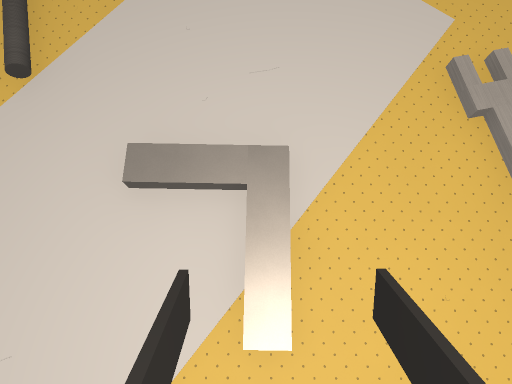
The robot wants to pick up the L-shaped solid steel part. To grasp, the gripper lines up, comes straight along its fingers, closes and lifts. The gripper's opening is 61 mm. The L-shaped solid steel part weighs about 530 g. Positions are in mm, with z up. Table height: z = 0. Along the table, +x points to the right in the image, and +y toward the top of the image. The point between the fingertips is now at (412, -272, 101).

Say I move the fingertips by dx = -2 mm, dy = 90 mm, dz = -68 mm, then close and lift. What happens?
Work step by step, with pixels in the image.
Open fingertips: (214, 139) and (317, 139)
Their height above the table: 33 mm
Way in: clear.
Between the pads: nothing. They close 18 mm short of it.
Answer: The fingers miss it, and close on air.

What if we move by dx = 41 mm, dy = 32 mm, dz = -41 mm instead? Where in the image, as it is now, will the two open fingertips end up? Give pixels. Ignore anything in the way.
(296, 226) and (426, 225)

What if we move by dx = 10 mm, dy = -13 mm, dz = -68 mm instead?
(231, 326) and (353, 326)

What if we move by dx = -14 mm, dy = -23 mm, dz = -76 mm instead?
(184, 345) and (302, 344)

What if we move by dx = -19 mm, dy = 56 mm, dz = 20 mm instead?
(132, 113) and (319, 112)
